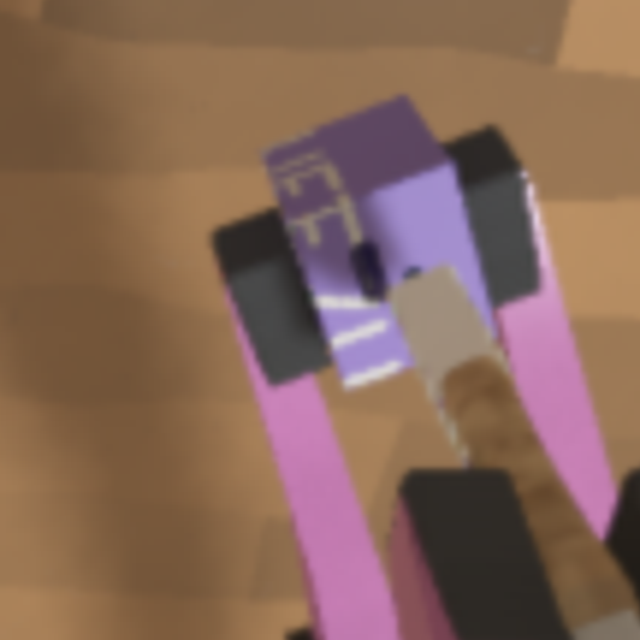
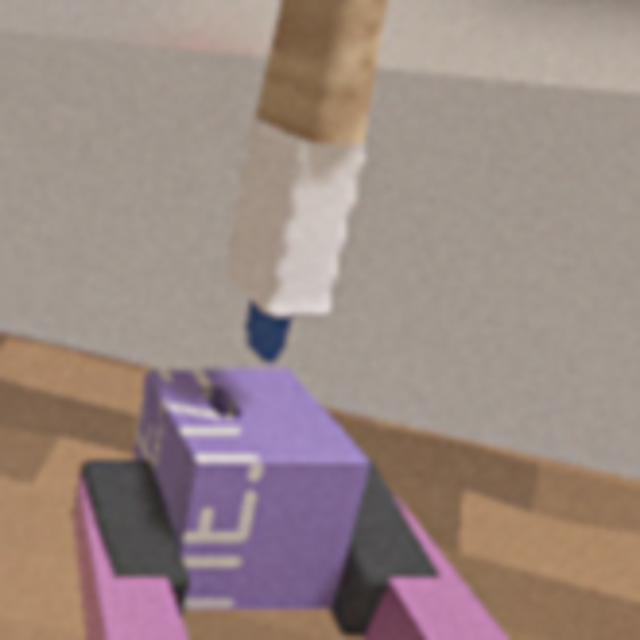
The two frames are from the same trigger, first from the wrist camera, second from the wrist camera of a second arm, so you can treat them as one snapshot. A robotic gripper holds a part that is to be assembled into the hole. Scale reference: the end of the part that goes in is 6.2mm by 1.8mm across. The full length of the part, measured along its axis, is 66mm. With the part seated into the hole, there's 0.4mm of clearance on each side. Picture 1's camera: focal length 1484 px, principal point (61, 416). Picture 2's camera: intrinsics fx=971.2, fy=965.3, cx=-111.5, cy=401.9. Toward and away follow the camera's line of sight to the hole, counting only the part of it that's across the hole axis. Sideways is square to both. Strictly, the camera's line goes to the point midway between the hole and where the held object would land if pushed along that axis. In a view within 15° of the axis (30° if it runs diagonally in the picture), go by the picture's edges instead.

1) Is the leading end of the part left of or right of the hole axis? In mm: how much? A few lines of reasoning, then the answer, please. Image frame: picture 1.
Tip at (417, 286), hole at (370, 273)
Gap along the axis ≈ 5.0 mm
Pushed straight in, it lands at (403, 259)
Its miss has a component of 35.6 px right
Scale that way ≈ 11.43 px/mm
Offset = 35.6 / 11.43 = 3.1 mm
=> 3.1 mm right

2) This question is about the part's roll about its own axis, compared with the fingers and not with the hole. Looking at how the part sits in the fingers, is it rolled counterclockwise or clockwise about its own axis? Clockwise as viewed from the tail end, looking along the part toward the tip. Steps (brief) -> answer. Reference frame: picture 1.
Across its tip, its midline runs from (410, 289) to (424, 283)
Square in the fingers, that would run from (410, 286) to (424, 286)
So it's rolled about 26° counterclockwise
=> counterclockwise

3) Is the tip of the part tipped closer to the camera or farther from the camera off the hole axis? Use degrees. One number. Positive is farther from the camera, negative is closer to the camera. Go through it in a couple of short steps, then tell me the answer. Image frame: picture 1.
Tip at (417, 286)
30 mm back along its center line: (528, 496)
If it were straight, that would be at (527, 493)
The difference has a component of 3.2 px farther from the camera
At about 10.75 px/mm, that's 3.2 / 10.75 = 0.3 mm
Its tail end leans asin(0.3 / 30) = 1° that way, so its tip points closer to the camera
=> -1

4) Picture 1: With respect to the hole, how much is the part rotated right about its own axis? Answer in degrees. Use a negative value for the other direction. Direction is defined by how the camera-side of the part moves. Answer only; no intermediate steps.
-5

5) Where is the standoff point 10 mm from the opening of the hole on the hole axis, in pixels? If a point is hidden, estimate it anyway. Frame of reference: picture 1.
(397, 330)

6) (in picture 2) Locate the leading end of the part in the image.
(261, 353)

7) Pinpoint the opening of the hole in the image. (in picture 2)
(220, 401)

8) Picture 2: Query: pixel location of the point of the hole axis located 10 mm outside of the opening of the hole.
(237, 304)

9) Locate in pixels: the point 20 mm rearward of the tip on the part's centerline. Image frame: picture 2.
(304, 138)

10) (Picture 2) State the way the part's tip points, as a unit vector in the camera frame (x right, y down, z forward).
[0.00, 0.88, 0.47]

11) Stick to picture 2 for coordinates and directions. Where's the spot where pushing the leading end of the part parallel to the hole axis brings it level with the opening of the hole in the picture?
(252, 400)

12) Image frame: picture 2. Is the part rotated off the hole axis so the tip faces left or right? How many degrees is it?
0°
